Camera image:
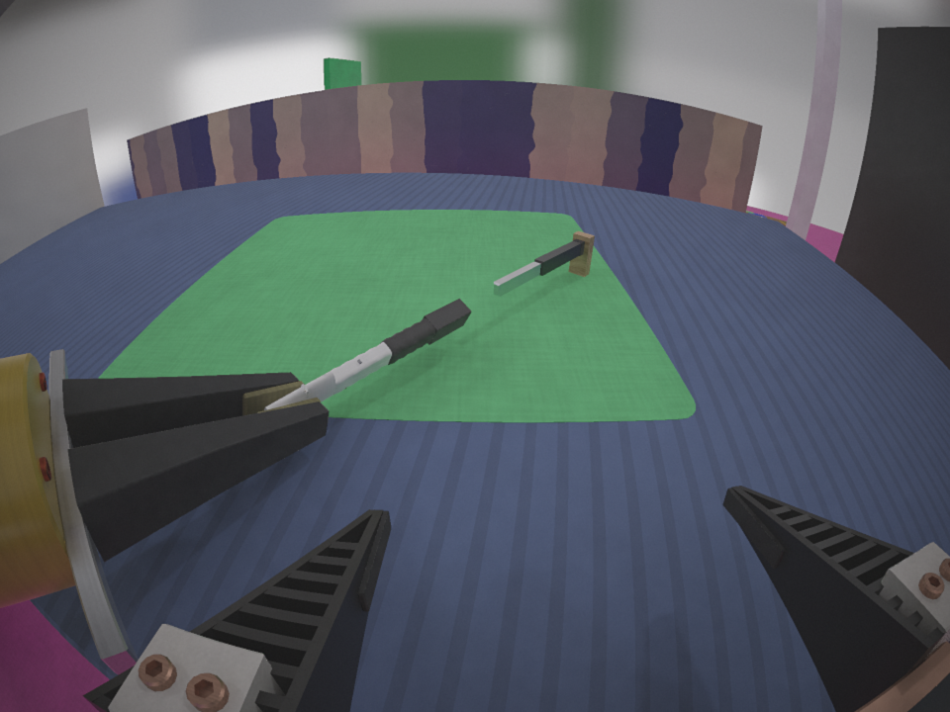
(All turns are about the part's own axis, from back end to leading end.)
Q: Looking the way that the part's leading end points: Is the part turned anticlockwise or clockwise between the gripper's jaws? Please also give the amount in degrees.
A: clockwise, 24°
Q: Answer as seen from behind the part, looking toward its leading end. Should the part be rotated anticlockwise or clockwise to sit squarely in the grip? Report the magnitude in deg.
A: anticlockwise, 24°
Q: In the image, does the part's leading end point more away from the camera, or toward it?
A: away
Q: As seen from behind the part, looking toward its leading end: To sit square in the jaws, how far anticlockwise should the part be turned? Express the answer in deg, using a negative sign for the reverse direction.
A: 24
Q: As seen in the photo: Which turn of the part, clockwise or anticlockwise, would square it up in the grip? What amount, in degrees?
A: anticlockwise, 24°
